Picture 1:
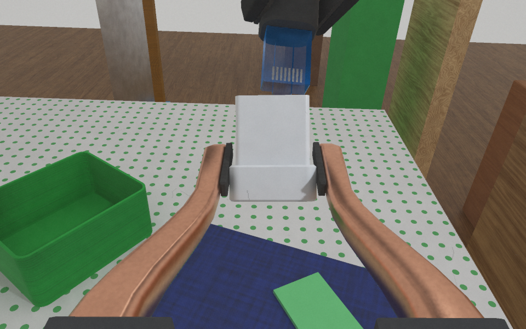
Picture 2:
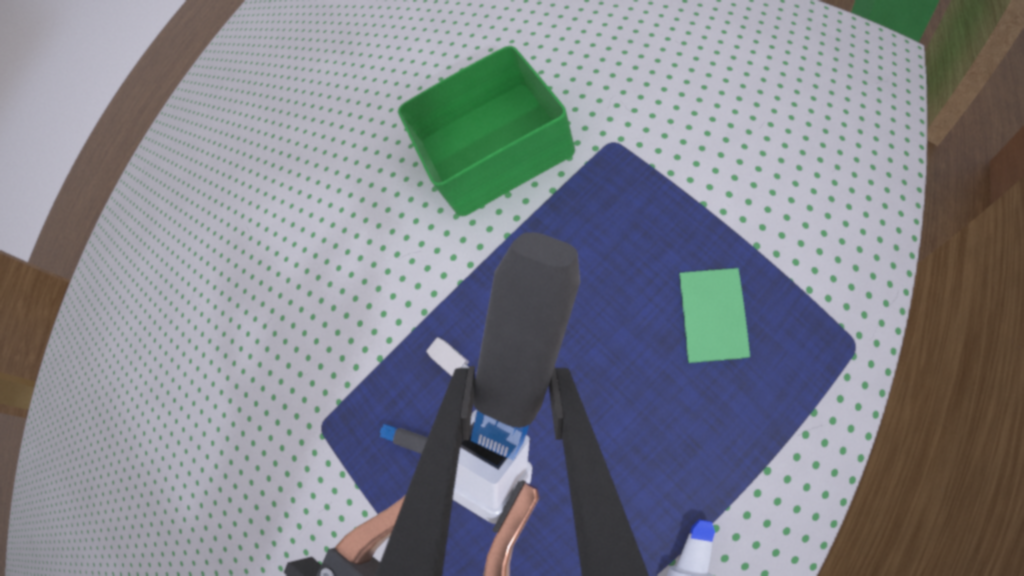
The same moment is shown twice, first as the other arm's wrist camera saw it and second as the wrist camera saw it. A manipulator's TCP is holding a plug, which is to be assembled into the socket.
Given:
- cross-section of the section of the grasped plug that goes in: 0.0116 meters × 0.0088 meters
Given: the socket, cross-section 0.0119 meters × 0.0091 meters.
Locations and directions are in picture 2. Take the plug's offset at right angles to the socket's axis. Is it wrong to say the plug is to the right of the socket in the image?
No

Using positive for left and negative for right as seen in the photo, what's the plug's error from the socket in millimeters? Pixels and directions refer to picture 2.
-3.0 mm

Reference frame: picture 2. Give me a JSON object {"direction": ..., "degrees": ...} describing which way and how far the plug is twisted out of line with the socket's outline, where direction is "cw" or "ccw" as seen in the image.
{"direction": "ccw", "degrees": 7.4}

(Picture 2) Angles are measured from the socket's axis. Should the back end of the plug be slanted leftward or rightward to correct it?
It should be slanted leftward.

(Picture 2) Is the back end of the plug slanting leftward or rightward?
It slants rightward.

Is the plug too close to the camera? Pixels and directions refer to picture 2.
Yes.

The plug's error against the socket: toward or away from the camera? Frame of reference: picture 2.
Toward

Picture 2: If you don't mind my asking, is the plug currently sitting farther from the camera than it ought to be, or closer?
closer

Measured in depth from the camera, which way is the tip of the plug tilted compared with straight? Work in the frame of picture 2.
Toward the camera

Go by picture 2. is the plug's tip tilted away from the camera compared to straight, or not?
no
